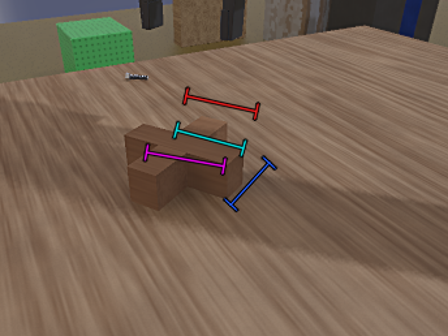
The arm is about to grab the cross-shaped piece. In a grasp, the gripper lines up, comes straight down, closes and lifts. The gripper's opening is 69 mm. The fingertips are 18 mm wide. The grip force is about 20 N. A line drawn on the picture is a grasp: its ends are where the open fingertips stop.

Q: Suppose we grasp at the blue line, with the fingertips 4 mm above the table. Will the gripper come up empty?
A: Yes.
